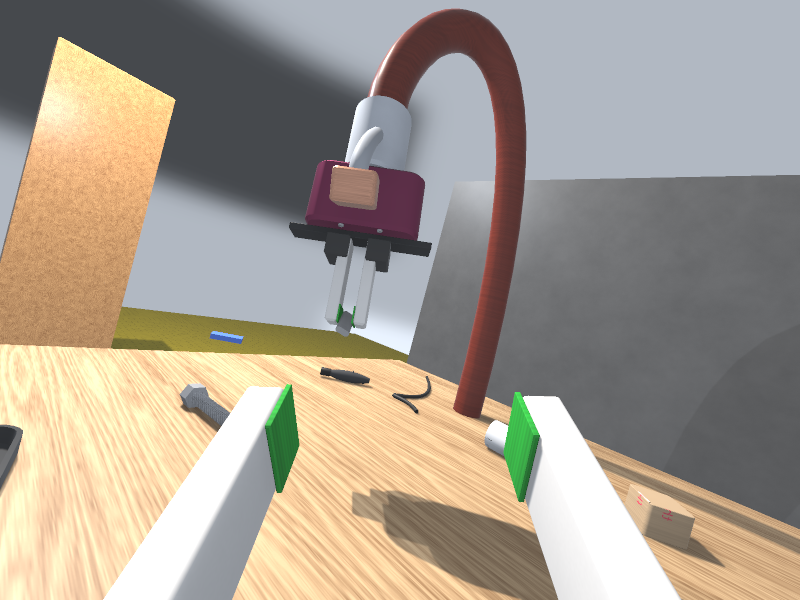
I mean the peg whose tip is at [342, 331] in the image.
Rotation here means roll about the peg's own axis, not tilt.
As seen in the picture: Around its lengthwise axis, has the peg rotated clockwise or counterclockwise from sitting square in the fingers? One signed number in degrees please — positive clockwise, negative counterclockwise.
28

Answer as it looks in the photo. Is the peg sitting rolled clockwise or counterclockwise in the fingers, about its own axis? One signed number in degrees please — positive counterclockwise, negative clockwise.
-28

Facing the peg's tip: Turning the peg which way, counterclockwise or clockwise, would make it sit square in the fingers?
Counterclockwise
